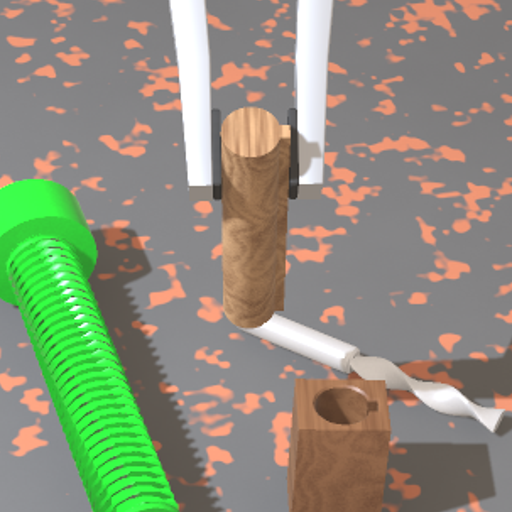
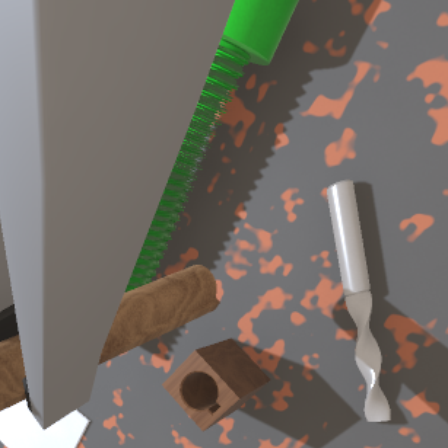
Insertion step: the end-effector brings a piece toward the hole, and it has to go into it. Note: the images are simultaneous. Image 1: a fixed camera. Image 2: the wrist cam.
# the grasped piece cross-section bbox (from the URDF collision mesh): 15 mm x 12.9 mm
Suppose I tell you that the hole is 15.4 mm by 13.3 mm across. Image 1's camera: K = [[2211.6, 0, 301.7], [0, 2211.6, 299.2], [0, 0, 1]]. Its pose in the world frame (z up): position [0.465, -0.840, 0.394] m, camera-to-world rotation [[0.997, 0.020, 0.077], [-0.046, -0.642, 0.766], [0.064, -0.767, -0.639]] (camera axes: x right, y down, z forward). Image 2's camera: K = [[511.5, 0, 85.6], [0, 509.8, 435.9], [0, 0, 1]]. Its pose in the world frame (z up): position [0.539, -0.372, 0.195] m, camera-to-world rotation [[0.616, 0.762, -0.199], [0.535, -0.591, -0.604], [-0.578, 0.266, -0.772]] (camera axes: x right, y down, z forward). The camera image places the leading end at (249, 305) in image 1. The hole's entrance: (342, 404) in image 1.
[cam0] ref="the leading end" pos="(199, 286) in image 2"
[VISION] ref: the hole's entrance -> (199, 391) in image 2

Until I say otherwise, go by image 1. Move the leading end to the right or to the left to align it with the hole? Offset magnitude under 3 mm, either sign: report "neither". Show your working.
Leading end at (249, 305), hole at (342, 404)
Gap along the axis ≈ 7.8 mm
Pushed straight in, it lands at (247, 329)
Its miss has a component of 100.9 px to the left
Scale that way ≈ 4.07 px/mm
Offset = 100.9 / 4.07 = 24.8 mm
Answer: right

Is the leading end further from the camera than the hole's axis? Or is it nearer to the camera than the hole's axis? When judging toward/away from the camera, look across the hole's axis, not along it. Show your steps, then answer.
Image 1: leading end at (249, 305), hole at (342, 404)
Image 2: leading end at (199, 286), hole at (199, 391)
Let g be the gap along the axis, d the offset away from image 1's camera, and s the offset to the right in image 1
s ≈ -24.8 mm
In image 1 it looks 21.9 mm out along the axis: 0.74 g + 0.67 d + 0.02 s = 21.9
In image 2 it looks -14.1 mm out along the axis: 0.44 g - 0.88 d - 0.17 s = -14.1
Solving: g = 7.9 mm, d = 24.7 mm
Answer: further

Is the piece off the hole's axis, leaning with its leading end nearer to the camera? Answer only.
no
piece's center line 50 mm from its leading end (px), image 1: (250, 201)
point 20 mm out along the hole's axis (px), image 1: (349, 341)
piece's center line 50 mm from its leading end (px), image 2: (73, 340)
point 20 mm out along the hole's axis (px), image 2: (172, 404)
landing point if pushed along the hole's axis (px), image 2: (209, 285)

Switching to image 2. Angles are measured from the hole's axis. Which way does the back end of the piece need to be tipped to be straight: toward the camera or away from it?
The back end needs to be tipped toward the camera.

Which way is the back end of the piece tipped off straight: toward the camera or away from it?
The back end is tipped away from the camera.

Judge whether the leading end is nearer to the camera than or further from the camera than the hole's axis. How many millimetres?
nearer, 13.2 mm

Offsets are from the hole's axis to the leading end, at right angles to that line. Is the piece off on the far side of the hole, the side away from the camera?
No
